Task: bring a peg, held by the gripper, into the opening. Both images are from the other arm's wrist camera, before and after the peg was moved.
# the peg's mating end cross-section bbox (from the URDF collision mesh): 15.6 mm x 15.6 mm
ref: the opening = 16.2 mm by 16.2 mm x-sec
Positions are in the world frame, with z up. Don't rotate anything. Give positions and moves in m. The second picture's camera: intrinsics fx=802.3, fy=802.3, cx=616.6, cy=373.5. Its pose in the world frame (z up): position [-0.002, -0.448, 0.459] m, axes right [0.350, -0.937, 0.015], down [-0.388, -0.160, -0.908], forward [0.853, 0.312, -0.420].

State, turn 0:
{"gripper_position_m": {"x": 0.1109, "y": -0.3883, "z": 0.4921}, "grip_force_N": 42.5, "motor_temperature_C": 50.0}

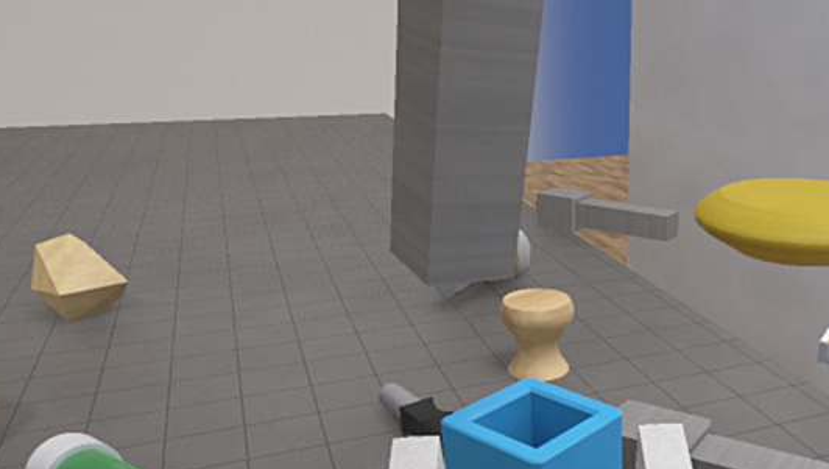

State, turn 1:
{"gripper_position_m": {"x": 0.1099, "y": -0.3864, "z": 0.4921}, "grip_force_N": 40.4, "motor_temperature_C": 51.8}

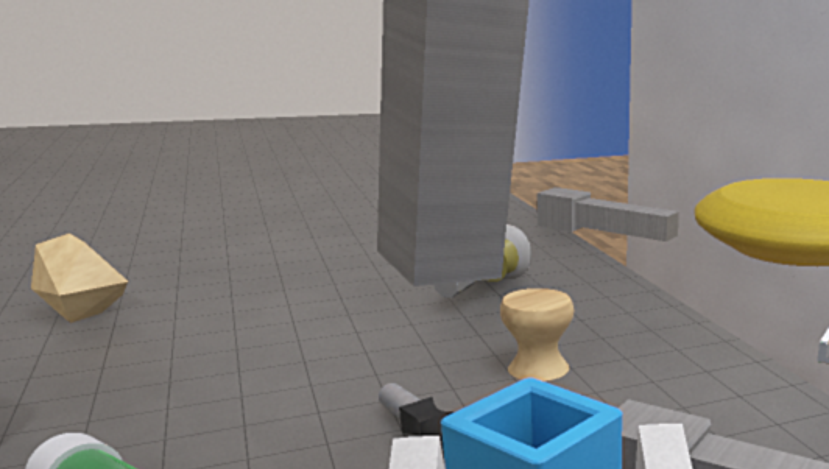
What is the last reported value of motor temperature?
51.8 C

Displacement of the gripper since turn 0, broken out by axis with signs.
{"x": -0.0010, "y": 0.0019, "z": 0.0000}

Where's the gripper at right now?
{"x": 0.1099, "y": -0.3864, "z": 0.4921}

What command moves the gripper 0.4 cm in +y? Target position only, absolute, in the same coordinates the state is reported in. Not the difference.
{"x": 0.1099, "y": -0.3824, "z": 0.4921}
